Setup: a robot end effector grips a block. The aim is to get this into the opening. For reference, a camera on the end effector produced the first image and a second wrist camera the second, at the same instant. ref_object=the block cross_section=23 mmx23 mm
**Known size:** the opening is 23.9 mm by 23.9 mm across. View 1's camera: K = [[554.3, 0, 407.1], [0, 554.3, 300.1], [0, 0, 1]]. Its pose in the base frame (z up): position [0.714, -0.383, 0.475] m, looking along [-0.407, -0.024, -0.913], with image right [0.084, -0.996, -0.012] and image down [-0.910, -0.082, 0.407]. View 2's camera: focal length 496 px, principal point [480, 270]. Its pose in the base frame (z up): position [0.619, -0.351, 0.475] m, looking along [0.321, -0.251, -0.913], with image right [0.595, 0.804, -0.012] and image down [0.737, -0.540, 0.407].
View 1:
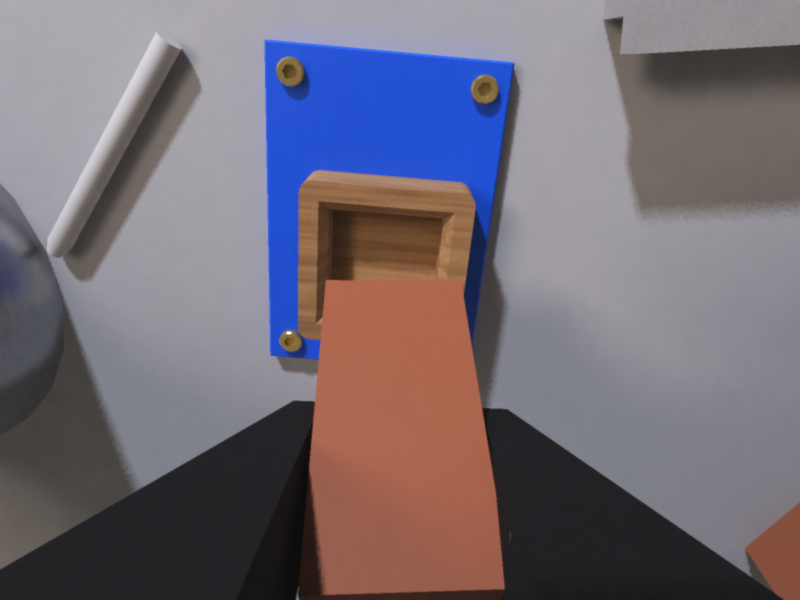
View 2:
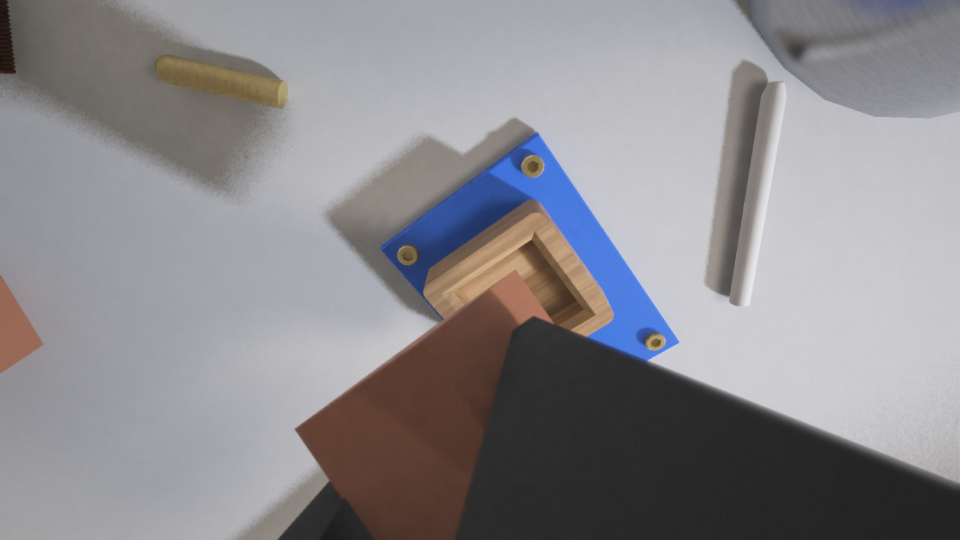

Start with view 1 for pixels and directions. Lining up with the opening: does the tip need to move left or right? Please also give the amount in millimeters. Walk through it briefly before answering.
Tip at [392, 325], opening at [382, 270]
Gap along the axis ≈ 19.0 mm
Pushed straight in, it lands at [395, 286]
Its miss has a component of 14.7 px right
Scale that way ≈ 4.65 px/mm
Offset = 14.7 / 4.65 = 3.2 mm
So: left, 3.2 mm
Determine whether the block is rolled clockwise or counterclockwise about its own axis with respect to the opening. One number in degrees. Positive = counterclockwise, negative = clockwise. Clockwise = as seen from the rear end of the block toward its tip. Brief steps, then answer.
Across its tip, its midline runs from [329, 326] to [453, 325]
Matched to the opening, that would run from [329, 324] to [453, 327]
So it's rolled about 3° counterclockwise
So: 3
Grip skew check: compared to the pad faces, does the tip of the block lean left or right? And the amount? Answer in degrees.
left, 4 degrees
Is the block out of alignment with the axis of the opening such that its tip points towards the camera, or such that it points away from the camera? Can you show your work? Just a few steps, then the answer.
If it were straight, the block would be seen about 27° from end-on
It's seen about 47° from end-on
Its rear end leans 47 - 27 = 20° away from the camera, so its tip points towards the camera
So: towards
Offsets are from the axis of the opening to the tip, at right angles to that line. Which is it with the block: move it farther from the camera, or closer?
Move it closer to the camera, 3.2 mm.
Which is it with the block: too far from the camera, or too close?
Too far from the camera, 3.2 mm.
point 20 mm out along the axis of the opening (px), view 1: [376, 310]
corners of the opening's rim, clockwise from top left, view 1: [327, 211], [444, 221], [432, 325], [325, 316]
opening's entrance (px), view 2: [519, 304]
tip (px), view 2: [504, 342]
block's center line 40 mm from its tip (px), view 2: [435, 428]
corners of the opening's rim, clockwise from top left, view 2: [452, 295], [532, 242], [585, 313], [507, 360]
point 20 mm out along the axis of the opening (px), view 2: [525, 348]
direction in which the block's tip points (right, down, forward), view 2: [0.29, -0.17, 0.94]
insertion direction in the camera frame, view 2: [0.01, -0.41, 0.91]
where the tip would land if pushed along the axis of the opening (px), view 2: [501, 301]
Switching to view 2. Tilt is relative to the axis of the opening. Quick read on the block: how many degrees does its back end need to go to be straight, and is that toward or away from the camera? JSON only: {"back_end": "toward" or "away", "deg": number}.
{"back_end": "away", "deg": 16}
